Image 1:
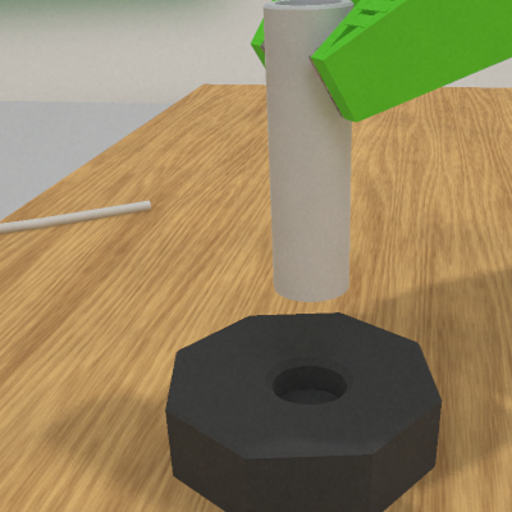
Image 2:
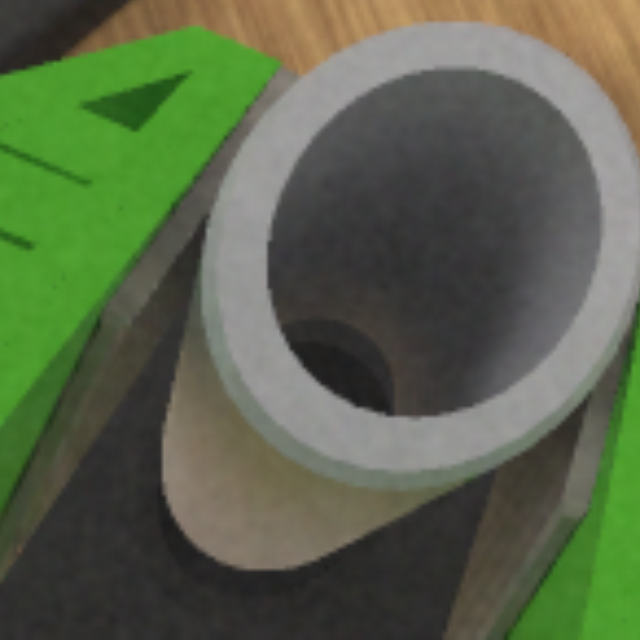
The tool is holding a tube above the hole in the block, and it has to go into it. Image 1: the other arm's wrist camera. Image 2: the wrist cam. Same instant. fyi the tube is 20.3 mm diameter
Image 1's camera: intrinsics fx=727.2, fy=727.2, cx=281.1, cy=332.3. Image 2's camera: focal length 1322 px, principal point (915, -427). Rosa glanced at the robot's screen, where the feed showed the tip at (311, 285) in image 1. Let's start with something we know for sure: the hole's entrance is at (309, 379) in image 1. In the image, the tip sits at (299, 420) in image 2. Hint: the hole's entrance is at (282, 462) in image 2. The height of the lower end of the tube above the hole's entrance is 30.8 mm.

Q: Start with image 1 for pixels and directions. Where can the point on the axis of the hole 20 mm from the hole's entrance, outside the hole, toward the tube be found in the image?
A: (309, 318)

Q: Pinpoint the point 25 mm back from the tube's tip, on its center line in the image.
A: (310, 195)

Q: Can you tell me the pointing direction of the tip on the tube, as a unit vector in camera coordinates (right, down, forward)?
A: [0.03, 0.87, 0.49]

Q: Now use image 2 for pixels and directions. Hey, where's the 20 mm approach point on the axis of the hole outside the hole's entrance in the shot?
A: (301, 440)

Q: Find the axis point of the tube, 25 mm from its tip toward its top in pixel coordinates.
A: (334, 374)

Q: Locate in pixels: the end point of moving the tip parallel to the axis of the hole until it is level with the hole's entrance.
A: (271, 456)

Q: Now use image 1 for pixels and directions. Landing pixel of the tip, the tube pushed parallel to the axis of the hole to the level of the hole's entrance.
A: (311, 381)

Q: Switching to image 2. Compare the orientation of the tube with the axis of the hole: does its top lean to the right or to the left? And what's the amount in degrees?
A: 0°

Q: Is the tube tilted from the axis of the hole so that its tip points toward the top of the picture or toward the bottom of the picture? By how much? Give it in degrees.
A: 1° down

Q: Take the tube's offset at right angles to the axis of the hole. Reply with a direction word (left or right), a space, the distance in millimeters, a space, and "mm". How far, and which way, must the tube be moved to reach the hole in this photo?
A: right 1.2 mm

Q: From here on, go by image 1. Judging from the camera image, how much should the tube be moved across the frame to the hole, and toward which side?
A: 0.6 mm toward the left

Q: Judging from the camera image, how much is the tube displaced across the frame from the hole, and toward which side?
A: 0.6 mm toward the right
